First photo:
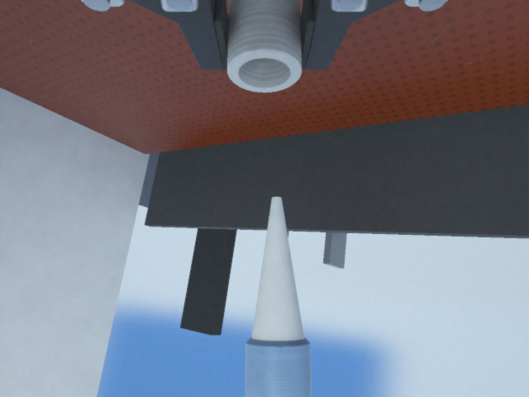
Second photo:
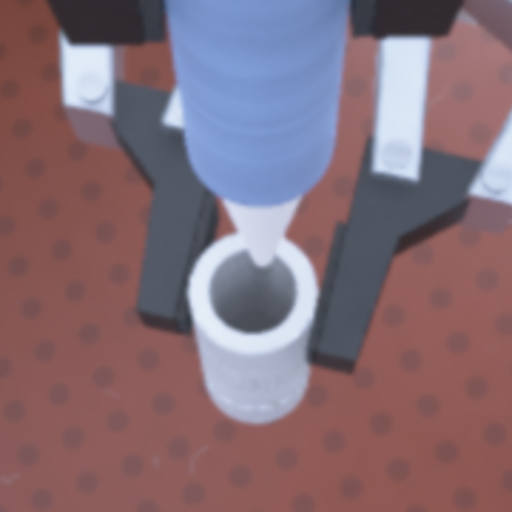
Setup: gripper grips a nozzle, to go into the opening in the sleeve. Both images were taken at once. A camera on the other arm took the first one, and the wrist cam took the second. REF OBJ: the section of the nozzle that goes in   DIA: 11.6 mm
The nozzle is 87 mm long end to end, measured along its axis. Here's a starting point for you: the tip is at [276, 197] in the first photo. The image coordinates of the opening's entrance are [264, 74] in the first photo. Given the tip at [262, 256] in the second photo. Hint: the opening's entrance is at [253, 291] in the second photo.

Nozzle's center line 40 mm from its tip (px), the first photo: [278, 379]
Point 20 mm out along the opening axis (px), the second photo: [250, 241]
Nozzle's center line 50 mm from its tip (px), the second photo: [258, 45]
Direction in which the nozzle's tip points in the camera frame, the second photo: [0.02, 0.17, 0.98]
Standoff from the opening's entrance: 30.2 mm
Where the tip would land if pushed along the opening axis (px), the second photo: [264, 330]
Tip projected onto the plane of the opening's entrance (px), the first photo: [275, 85]
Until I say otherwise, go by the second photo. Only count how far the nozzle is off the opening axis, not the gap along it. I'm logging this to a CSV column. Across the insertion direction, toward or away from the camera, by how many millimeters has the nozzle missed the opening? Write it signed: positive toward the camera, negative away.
5.8
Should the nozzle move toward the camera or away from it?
away
